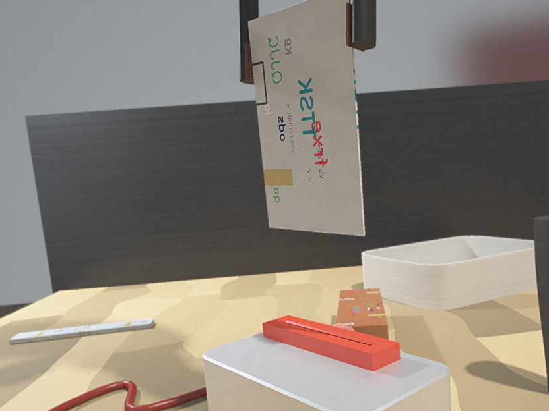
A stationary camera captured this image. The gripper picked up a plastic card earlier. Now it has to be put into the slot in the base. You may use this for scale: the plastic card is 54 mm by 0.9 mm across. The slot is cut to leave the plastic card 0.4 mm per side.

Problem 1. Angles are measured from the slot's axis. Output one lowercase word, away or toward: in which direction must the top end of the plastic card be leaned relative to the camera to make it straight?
away
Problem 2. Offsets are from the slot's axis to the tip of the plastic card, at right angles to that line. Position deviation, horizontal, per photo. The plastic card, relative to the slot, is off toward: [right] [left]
Left
